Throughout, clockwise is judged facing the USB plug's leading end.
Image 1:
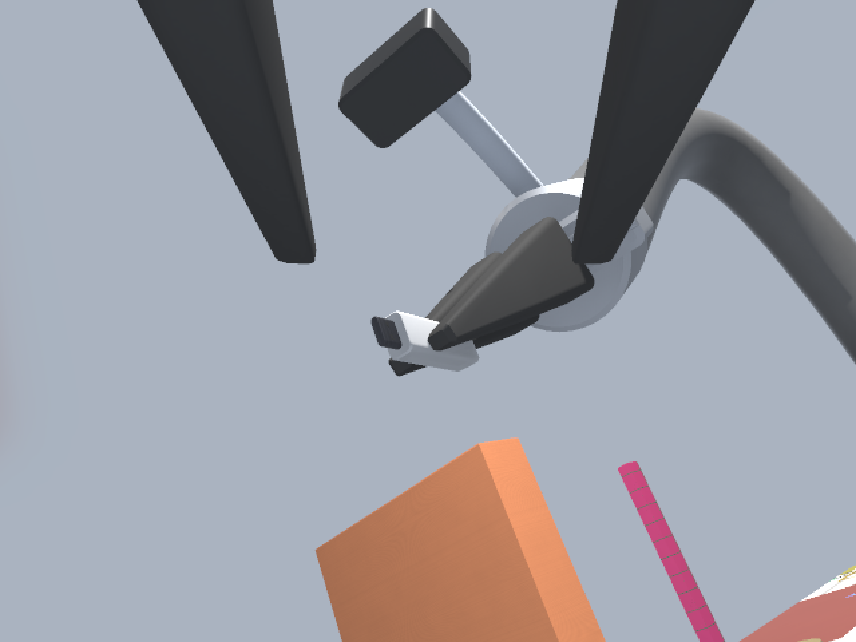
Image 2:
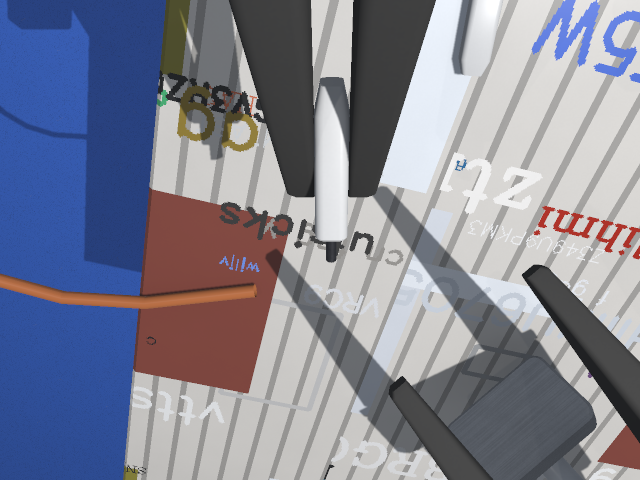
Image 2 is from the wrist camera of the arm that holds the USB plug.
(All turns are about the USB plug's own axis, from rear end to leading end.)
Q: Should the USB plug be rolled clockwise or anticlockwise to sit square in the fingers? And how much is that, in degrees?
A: 0 deg
